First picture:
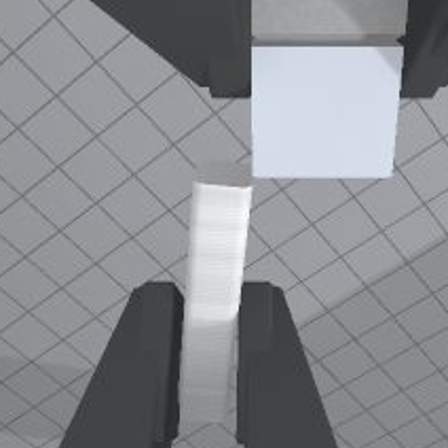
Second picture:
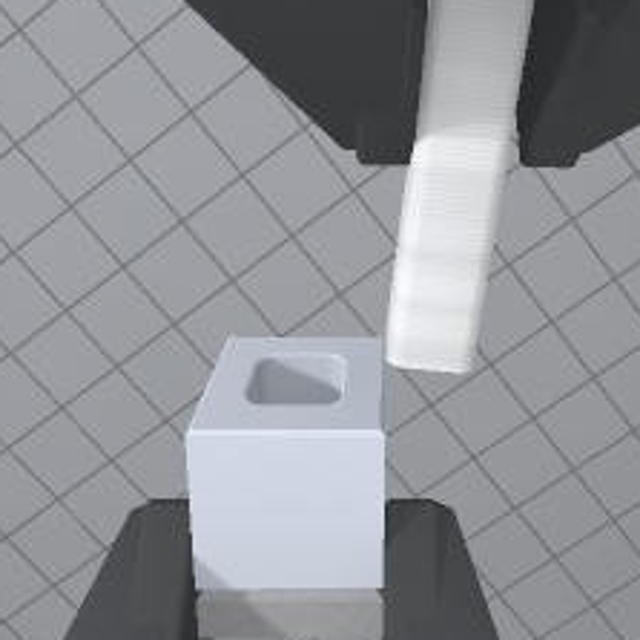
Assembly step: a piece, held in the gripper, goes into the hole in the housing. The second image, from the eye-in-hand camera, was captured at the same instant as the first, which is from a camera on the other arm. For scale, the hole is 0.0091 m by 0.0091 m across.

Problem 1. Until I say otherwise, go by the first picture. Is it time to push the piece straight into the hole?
No. Tilt the piece's back end 6° right, pivoting on its leading end. Move the piece 13.0 mm right. Then push it straight in.
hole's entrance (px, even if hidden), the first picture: (314, 152)
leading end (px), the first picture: (224, 173)
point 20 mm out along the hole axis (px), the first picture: (310, 271)
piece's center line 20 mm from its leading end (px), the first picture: (213, 289)
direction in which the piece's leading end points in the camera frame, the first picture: [0.11, -0.94, -0.32]
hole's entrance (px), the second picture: (297, 377)
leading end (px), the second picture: (427, 347)
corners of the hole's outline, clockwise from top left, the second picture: (259, 354), (345, 354), (340, 404), (242, 403)
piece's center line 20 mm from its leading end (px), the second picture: (456, 152)
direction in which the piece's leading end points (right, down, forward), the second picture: [-0.12, 0.96, 0.25]
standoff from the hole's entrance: 3.3 mm
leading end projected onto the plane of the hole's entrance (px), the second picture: (426, 377)
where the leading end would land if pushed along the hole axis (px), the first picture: (223, 151)
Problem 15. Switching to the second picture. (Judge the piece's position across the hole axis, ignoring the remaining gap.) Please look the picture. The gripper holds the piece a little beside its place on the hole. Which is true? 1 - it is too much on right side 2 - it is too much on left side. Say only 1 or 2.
1
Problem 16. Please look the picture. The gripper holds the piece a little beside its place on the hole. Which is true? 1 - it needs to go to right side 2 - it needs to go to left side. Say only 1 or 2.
2
